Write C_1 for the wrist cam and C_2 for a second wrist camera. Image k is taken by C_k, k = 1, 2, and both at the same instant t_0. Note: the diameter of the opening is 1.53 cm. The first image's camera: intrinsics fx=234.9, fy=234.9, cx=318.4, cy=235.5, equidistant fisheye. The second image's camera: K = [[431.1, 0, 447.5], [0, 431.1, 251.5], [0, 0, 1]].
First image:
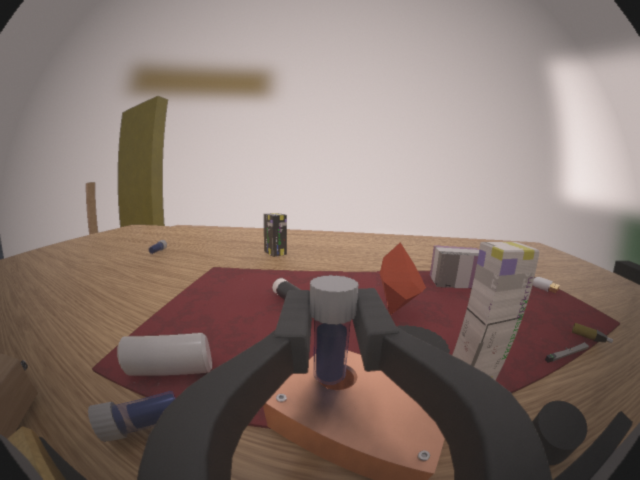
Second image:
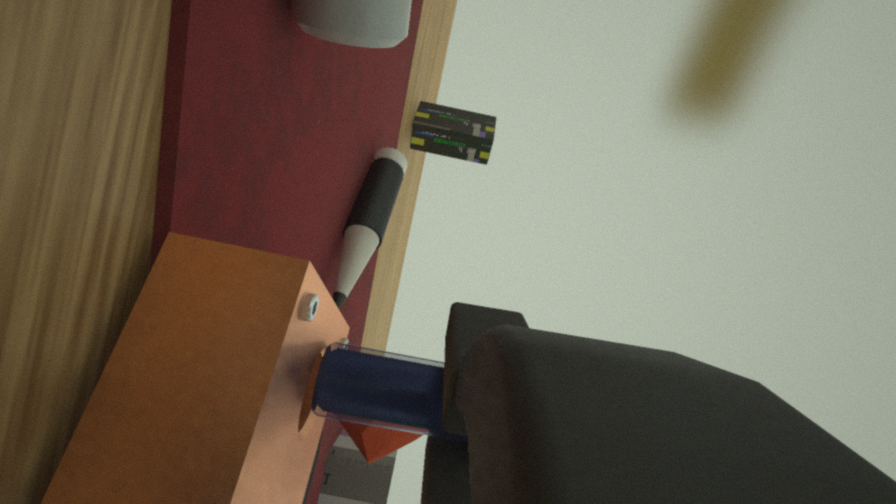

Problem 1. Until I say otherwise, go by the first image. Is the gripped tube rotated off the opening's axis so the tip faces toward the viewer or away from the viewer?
Toward

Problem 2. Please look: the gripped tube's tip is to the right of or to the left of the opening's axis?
Left

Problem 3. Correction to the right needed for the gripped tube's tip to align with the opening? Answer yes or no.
Yes
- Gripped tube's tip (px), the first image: [329, 375]
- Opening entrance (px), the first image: [337, 376]
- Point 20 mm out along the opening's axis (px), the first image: [339, 341]
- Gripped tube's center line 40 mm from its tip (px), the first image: [333, 292]
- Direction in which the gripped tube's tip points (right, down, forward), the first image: [-0.02, 0.99, 0.14]
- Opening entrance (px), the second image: [315, 392]
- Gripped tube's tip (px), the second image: [321, 377]
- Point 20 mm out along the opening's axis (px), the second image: [416, 412]
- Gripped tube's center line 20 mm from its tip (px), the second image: [423, 395]
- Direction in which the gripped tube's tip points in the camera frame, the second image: [-0.98, -0.20, -0.07]
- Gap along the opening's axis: 0.8 mm
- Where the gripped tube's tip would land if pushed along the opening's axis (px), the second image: [317, 376]
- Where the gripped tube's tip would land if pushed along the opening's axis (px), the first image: [329, 376]

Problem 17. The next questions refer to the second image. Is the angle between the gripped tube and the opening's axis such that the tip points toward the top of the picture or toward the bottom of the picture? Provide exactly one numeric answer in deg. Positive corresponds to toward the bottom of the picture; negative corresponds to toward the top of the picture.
1
